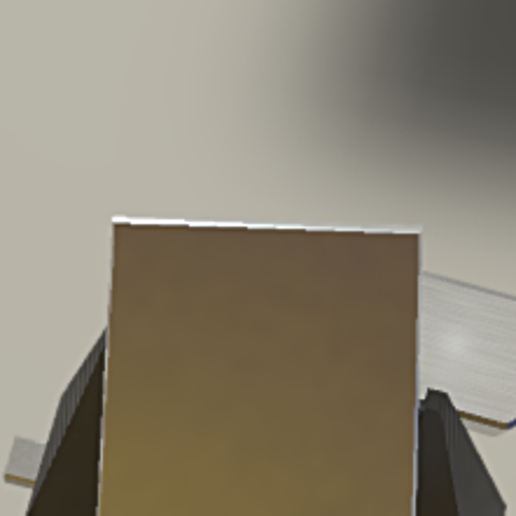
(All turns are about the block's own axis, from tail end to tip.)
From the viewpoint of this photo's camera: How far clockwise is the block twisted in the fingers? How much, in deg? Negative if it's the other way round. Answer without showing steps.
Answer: -11
